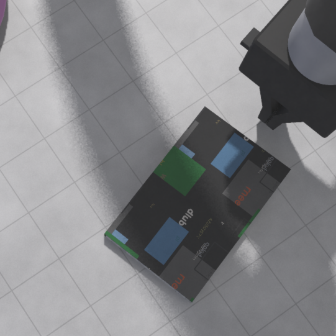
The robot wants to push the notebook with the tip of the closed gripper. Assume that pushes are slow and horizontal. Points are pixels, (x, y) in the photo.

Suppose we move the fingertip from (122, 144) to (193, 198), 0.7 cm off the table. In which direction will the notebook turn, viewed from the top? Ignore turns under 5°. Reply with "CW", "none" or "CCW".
none
